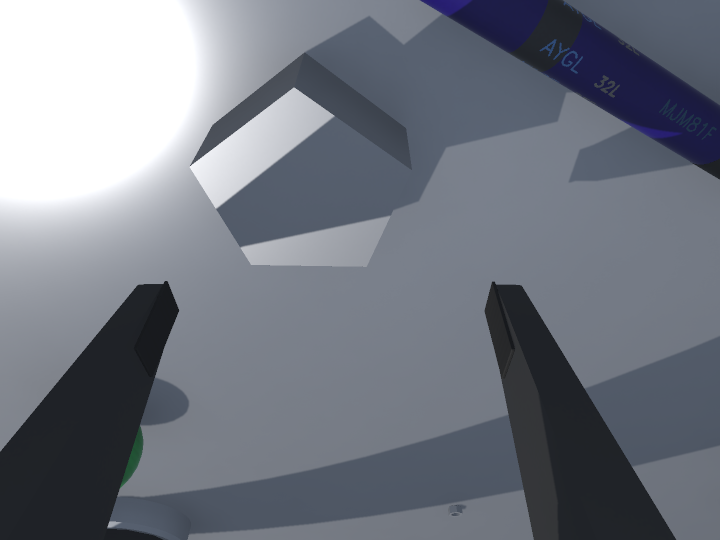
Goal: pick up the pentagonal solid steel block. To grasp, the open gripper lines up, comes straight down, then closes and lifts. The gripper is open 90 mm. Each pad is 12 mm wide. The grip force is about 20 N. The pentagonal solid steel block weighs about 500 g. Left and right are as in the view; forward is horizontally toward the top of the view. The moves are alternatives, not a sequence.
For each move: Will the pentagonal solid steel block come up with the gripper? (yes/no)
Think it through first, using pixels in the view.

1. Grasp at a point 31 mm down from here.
Open fingertips: (202, 229) and (469, 229)
Their height above the table: 15 mm
Way in: clear.
The fingers overlap it by 11 mm from their tips.
Width at the pads: 44 mm
Once gripped, the pads press on it about 20° from head-on.
Weight: about 500 g
Center of mass: (307, 175), 19 mm horizontally from the middle of where it's gripped
The pads can hold that.
Answer: yes

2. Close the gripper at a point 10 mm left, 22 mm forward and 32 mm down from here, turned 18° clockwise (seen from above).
Open fingertips: (146, 127) and (435, 209)
Their height above the table: 15 mm
Way in: clear.
The fingers overlap it by 11 mm from their tips.
Width at the pads: 58 mm
Once gripped, the pads press on it head-on.
Weight: about 500 g
Center of mass: (307, 175), 4 mm horizontally from the middle of where it's gripped
The pads can hold that.
Answer: yes

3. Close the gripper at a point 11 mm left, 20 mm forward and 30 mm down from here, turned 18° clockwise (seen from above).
Open fingertips: (141, 136) and (432, 217)
Their height above the table: 17 mm
Way in: clear.
The fingers overlap it by 9 mm from their tips.
Width at the pads: 58 mm
Once gripped, the pads press on it head-on.
Weight: about 500 g
Center of mass: (307, 175), 4 mm horizontally from the middle of where it's gripped
The pads can hold that.
Answer: yes

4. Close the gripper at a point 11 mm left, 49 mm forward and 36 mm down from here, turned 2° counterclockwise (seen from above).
Open fingertips: (126, 79) and (455, 68)
Their height above the table: 10 mm
Way in: clear.
The fingers overlap it by 16 mm from their tips.
They meet a corner or a slope.
That's too steep for friction to hold.
Answer: no

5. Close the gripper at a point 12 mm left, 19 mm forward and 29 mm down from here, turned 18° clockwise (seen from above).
Open fingertips: (140, 140) and (430, 221)
Their height above the table: 17 mm
Way in: clear.
The fingers overlap it by 9 mm from their tips.
Width at the pads: 58 mm
Once gripped, the pads press on it head-on.
Weight: about 500 g
Center of mass: (307, 175), 4 mm horizontally from the middle of where it's gripped
The pads can hold that.
Answer: yes

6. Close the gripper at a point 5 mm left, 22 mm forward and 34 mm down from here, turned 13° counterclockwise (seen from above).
Open fingertips: (184, 197) and (463, 137)
Their height above the table: 13 mm
Way in: clear.
The fingers overlap it by 13 mm from their tips.
Width at the pads: 58 mm
Once gripped, the pads press on it head-on.
Weight: about 500 g
Center of mass: (307, 175), 3 mm horizontally from the middle of where it's gripped
The pads can hold that.
Answer: yes

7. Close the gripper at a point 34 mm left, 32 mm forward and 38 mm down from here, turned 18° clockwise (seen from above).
Open fingertips: (55, 84) and (361, 169)
Their height above the table: 9 mm
Way in: a finger hits the pentagonal solid steel block at (356, 214).
Answer: no
